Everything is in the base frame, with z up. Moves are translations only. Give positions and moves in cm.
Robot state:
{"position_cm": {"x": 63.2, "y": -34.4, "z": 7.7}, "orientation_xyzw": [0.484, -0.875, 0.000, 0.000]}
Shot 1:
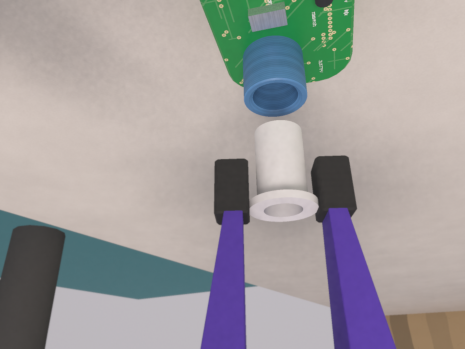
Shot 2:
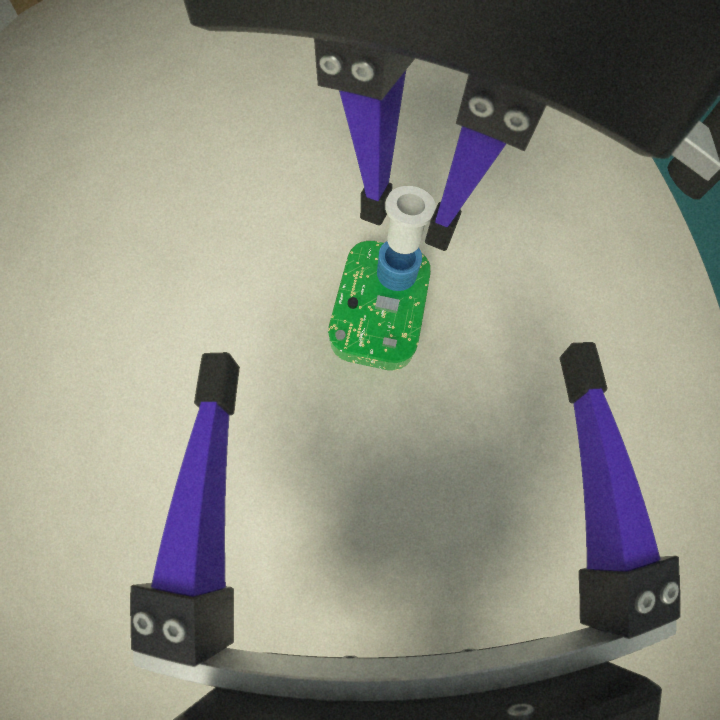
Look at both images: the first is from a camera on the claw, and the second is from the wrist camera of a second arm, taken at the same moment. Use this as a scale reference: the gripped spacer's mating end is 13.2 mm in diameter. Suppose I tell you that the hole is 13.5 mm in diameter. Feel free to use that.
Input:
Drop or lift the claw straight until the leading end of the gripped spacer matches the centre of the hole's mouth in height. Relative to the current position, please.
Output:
{"x": 0.0, "y": 0.0, "z": -1.2}
